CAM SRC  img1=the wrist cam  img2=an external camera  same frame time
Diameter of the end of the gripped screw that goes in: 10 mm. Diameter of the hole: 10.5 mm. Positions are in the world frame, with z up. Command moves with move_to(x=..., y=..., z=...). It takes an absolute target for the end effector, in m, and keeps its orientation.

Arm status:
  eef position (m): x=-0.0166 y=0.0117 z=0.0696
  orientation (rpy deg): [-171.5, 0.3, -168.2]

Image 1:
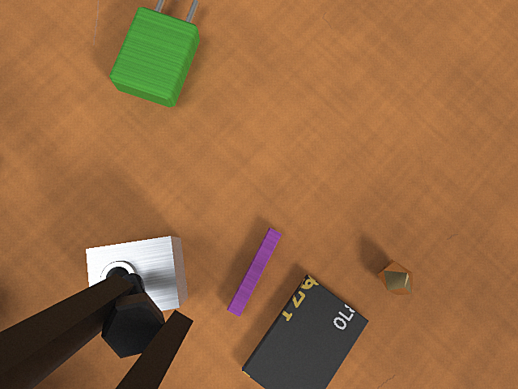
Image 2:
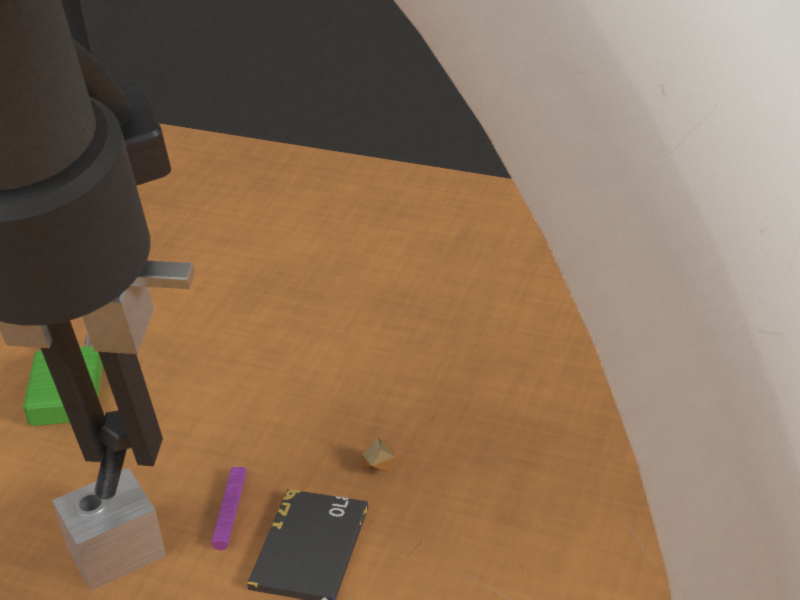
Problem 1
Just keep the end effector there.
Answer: move_to(x=-0.0166, y=0.0117, z=0.0696)
